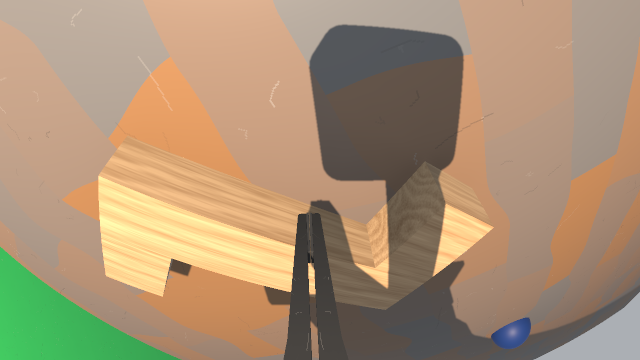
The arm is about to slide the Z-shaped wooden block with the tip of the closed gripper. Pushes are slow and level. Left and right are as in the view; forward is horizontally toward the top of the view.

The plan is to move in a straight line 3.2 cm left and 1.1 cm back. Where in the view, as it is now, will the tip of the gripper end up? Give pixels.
(218, 242)

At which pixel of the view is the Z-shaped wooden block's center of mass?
(273, 242)

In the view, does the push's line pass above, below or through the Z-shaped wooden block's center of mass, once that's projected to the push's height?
Above it

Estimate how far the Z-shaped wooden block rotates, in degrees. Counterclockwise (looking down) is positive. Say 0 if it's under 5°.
11
